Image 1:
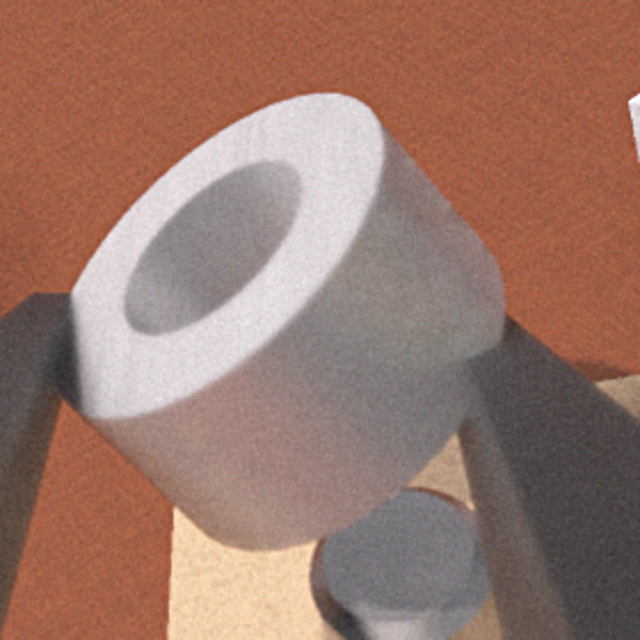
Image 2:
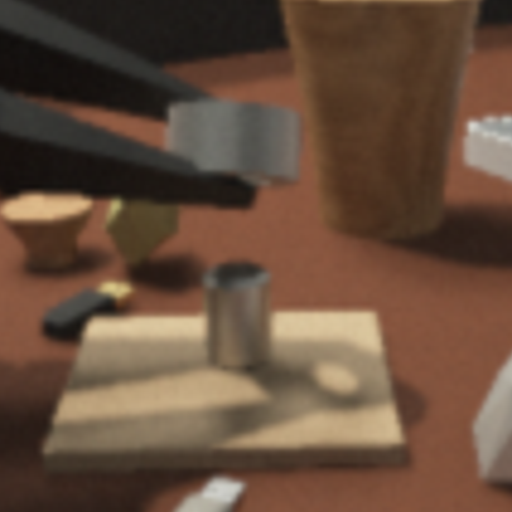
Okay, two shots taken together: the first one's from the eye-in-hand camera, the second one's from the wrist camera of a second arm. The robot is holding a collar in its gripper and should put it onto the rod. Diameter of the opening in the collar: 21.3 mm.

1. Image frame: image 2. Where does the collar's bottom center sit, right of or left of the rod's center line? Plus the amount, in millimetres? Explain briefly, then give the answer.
Bottom at [231, 179], rod at [235, 270]
Gap along the axis ≈ 28.1 mm
Pushed straight on, it lands at [236, 270]
Its miss has a component of 0.2 px right
Scale that way ≈ 3.34 px/mm
Offset = 0.2 / 3.34 = 0.1 mm
Final answer: Right, 0.1 mm
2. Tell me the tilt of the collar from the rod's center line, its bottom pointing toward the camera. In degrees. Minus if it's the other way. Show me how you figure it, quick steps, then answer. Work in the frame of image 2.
If it were straight, the collar would be seen about 74° from end-on
It's seen about 96° from end-on
Its tail end leans 96 - 74 = 22° away from the camera, so its bottom points toward the camera
Final answer: 22
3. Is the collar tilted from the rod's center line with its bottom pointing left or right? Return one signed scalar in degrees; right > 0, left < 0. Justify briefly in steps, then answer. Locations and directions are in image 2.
Bottom at [231, 179]
10 mm back along its center line: [233, 145]
If it were straight, that would be at [230, 146]
The difference has a component of 3.5 px right
At about 3.46 px/mm, that's 3.5 / 3.46 = 1.0 mm
Its tail end leans asin(1.0 / 10) = 6° that way, so its bottom points left
Final answer: -6
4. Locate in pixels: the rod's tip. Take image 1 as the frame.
[396, 553]
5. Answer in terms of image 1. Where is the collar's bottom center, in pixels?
[335, 376]
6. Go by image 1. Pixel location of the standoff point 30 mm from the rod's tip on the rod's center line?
[330, 363]
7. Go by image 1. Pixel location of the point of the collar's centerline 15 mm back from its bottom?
[241, 277]
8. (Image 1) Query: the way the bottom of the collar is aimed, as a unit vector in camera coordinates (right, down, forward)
[0.63, 0.71, 0.33]
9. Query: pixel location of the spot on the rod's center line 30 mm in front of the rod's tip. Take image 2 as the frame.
[231, 173]
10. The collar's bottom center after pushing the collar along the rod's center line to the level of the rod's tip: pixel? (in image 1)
[396, 553]
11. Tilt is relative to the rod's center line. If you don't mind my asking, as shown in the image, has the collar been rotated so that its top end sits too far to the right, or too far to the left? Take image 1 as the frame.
Its top end sits 21° too far to the left.
